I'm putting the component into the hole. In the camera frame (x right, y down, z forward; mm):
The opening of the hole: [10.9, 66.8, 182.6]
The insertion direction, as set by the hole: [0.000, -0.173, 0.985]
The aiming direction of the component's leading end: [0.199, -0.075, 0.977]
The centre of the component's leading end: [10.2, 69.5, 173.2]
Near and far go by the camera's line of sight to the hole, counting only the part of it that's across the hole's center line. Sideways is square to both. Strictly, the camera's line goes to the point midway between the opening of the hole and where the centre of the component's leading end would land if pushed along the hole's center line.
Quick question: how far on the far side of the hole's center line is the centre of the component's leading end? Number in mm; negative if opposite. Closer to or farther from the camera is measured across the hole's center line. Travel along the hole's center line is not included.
1.0

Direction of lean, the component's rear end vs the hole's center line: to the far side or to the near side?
Near side

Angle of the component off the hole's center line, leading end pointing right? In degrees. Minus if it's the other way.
11

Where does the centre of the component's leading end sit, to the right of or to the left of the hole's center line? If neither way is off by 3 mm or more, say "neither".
neither
